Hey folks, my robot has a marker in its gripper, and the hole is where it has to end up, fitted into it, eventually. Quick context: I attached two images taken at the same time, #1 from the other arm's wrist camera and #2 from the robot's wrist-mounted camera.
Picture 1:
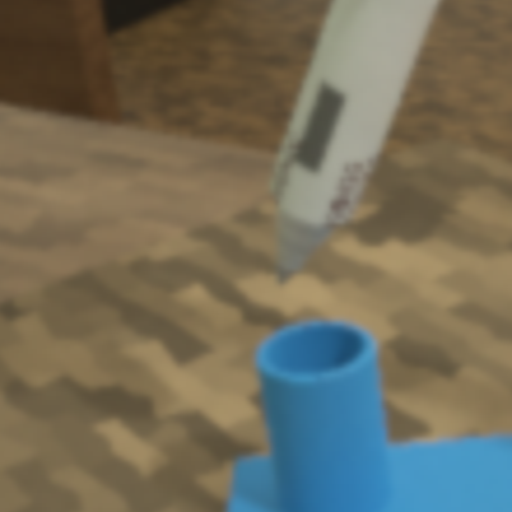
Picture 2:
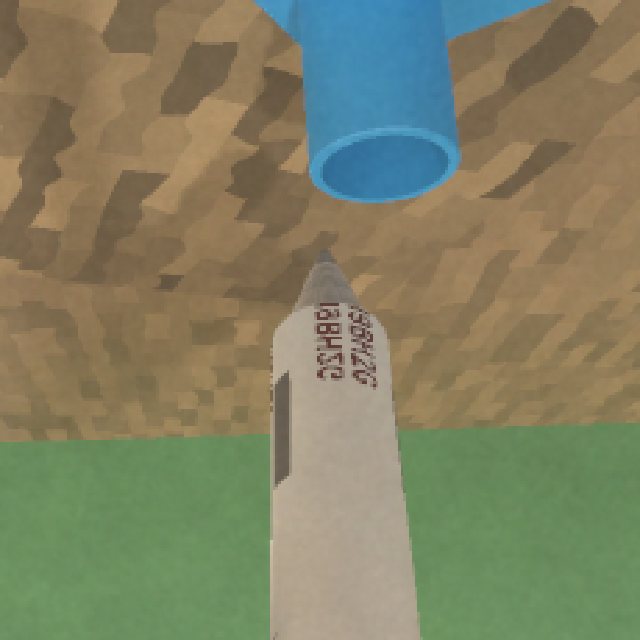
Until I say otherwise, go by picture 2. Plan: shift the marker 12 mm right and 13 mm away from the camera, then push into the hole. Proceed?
No. That move goes the wrong way. Swing the marker's rear end 27° away from the camera, pivoting on its leading end. Shift the marker 12 mm right and 13 mm toward the camera. Then guide it straight in.
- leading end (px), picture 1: [281, 282]
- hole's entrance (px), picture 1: [315, 348]
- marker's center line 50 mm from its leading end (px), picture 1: [349, 98]
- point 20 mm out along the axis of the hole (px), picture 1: [303, 265]
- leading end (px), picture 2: [324, 252]
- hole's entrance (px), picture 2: [384, 169]
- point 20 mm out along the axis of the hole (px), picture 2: [394, 277]
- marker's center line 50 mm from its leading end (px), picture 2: [336, 469]
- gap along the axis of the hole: 9 mm
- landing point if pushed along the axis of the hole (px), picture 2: [321, 210]
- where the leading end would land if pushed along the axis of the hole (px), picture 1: [286, 316]
